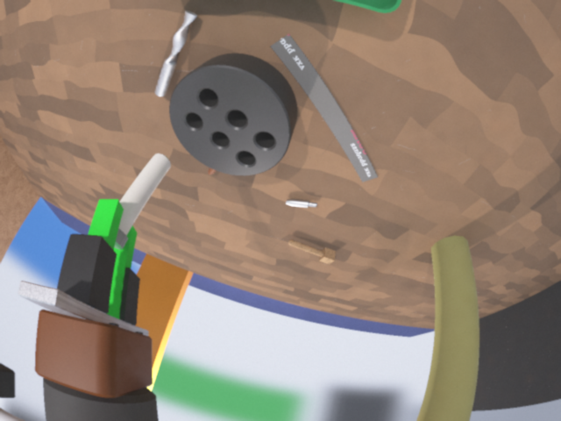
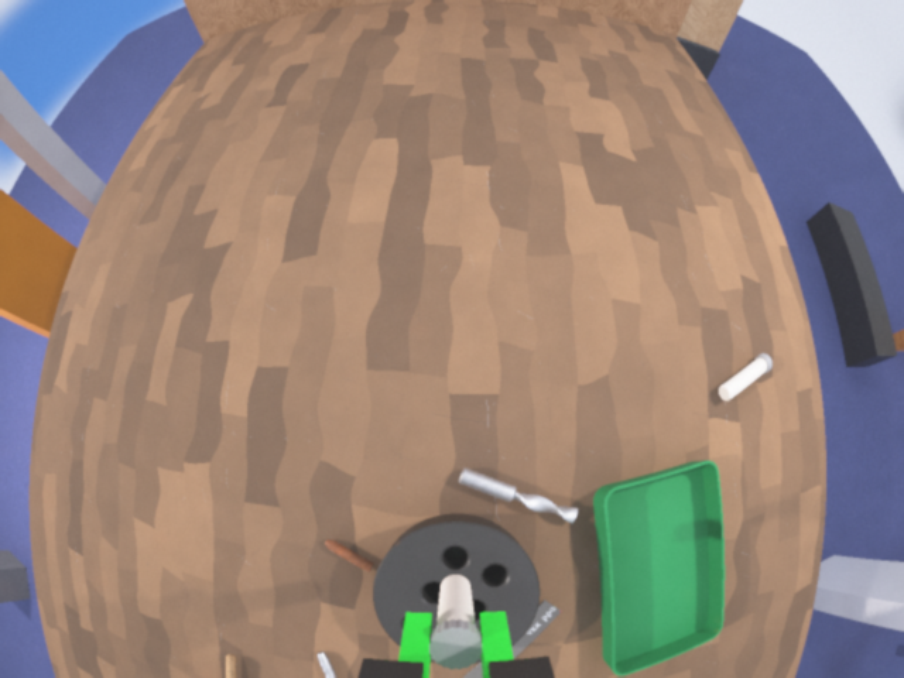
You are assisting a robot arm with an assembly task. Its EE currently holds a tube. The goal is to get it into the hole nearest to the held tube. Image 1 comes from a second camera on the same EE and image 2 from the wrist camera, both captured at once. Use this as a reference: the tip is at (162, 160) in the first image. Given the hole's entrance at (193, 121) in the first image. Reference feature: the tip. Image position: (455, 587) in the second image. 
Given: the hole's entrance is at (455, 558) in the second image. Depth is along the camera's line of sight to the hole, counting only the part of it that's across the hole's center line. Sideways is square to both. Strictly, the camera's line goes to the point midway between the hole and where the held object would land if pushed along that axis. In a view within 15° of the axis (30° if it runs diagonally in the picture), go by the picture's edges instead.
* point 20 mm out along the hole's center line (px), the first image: (182, 134)
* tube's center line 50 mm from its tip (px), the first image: (125, 213)
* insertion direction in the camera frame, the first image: [0.22, -0.77, 0.60]
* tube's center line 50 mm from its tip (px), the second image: (455, 625)
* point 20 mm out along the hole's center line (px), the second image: (455, 567)
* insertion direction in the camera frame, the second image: [0.02, 0.31, 0.95]
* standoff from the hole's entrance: 54 mm
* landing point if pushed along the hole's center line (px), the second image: (455, 560)
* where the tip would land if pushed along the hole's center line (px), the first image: (194, 121)
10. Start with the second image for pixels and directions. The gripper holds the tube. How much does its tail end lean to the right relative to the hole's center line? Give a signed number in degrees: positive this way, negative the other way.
0
